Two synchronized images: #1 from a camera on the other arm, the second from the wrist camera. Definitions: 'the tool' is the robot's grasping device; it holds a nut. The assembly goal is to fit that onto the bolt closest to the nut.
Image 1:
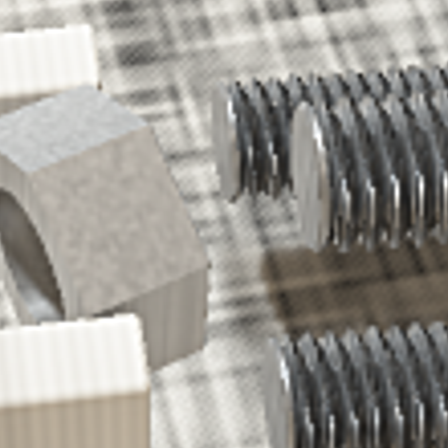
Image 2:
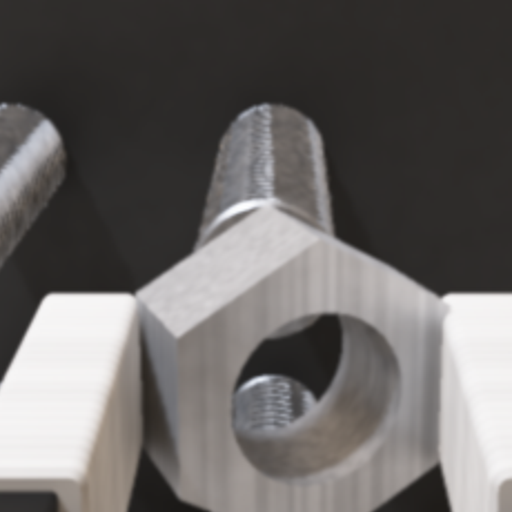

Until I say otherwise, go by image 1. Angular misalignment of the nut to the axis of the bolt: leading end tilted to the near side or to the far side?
Far side
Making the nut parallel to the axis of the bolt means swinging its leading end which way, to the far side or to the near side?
Near side
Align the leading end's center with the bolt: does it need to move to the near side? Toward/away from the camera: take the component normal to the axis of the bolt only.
Yes
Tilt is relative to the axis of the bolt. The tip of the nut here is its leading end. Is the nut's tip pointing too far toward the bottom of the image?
No
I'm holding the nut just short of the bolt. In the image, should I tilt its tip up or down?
Down
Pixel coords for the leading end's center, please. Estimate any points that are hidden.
x=147, y=213
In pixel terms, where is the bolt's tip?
x=304, y=177
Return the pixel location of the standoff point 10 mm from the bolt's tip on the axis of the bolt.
x=207, y=185
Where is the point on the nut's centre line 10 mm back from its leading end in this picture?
x=60, y=250
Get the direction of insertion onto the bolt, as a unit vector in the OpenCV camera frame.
[0.99, -0.07, 0.09]
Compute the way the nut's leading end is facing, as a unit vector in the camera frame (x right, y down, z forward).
[0.89, -0.33, 0.33]
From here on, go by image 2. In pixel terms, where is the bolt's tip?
x=265, y=271
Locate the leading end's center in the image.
x=265, y=352
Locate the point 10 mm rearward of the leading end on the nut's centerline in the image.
x=303, y=386
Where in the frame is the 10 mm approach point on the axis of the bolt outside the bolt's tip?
x=264, y=298
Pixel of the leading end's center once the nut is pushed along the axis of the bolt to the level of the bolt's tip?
x=268, y=303
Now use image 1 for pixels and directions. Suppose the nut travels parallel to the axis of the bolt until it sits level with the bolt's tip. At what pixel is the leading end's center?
x=301, y=200
